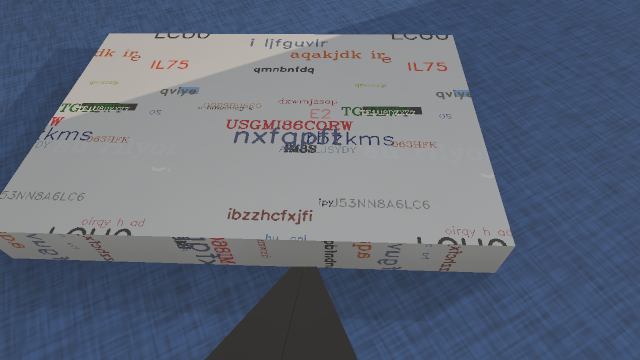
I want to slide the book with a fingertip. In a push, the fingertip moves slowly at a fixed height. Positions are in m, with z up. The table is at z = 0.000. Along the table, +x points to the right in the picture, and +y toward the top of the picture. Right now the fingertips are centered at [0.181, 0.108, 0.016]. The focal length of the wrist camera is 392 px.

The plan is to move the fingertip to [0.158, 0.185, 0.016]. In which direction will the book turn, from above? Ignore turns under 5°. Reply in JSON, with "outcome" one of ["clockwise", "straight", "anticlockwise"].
{"outcome": "straight"}

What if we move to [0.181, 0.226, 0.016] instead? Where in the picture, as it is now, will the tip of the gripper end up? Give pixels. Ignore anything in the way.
[309, 90]
